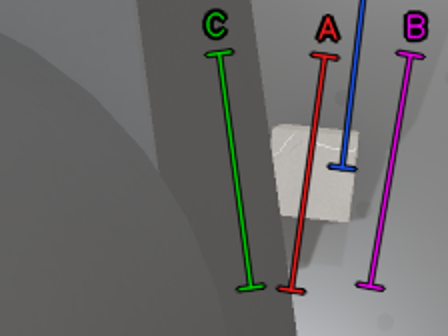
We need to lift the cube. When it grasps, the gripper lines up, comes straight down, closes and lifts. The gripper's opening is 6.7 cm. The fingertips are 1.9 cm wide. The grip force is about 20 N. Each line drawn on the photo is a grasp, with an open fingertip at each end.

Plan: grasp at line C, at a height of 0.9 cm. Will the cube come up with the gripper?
No
